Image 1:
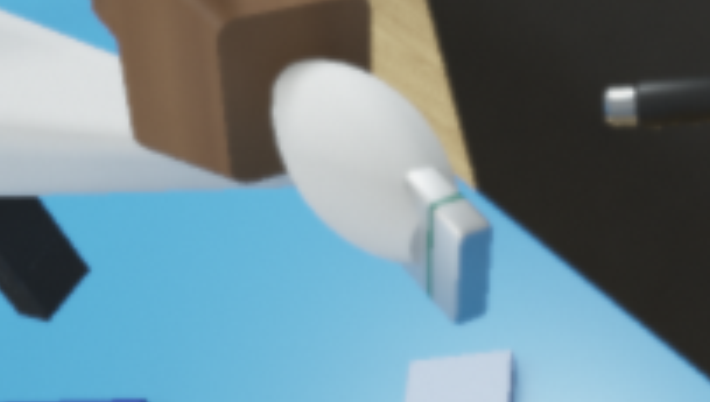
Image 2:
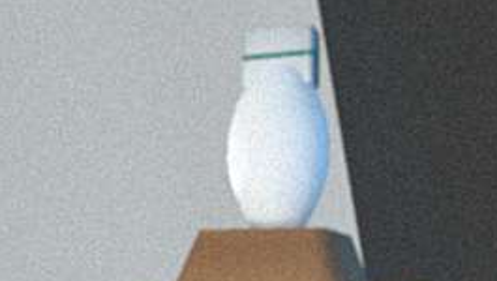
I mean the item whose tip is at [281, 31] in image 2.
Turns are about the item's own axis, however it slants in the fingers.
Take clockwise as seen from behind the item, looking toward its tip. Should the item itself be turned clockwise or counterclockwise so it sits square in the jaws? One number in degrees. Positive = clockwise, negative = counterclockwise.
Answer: 15.9
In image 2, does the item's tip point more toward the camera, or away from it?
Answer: away
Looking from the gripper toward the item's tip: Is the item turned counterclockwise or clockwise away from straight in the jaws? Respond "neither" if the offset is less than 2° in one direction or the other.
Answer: counterclockwise
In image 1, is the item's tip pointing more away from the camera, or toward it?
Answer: toward
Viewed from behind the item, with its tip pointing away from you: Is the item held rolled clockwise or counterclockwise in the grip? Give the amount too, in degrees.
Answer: counterclockwise, 15.9°
